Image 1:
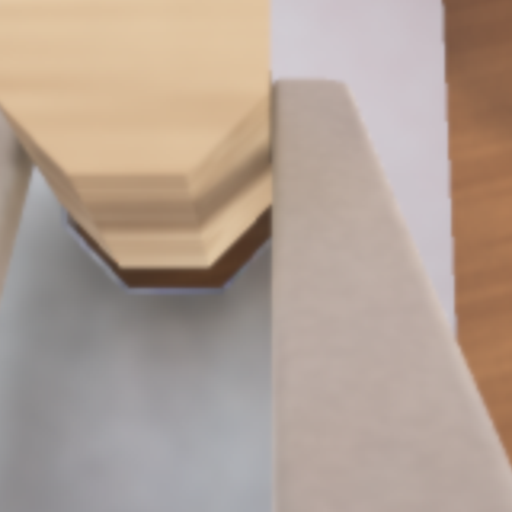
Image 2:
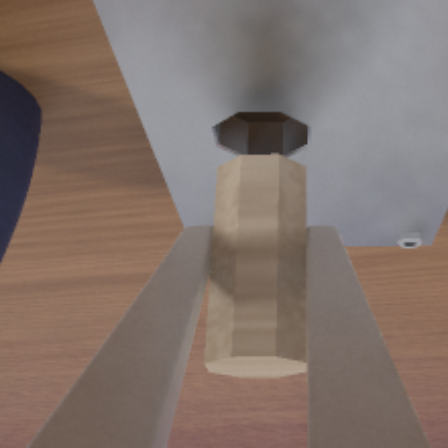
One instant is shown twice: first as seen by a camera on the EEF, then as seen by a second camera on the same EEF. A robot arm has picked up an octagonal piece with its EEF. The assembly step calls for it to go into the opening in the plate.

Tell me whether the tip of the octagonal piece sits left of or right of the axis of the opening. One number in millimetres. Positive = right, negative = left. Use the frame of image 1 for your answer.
-0.3

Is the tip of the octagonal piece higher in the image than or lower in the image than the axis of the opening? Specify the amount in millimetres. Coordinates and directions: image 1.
lower, 0.3 mm

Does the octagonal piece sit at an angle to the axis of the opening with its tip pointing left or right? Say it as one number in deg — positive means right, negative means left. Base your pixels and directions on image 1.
0
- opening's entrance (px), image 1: [176, 176]
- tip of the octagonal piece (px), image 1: [166, 159]
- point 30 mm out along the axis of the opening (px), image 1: [146, 58]
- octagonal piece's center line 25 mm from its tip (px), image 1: [136, 54]
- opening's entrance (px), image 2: [262, 137]
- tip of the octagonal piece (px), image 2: [262, 174]
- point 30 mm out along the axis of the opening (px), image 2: [255, 328]
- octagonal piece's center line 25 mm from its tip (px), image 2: [257, 342]
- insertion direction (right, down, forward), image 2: [0.00, -0.86, 0.52]
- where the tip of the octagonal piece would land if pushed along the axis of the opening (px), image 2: [264, 136]
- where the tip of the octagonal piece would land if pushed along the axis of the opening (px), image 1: [172, 180]
